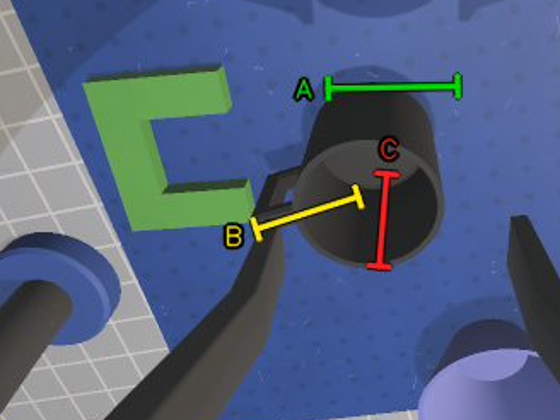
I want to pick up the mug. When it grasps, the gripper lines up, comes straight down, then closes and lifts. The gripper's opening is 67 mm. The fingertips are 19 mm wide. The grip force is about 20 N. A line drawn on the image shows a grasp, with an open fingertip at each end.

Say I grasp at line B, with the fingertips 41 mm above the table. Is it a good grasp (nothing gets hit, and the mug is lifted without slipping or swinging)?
Yes.
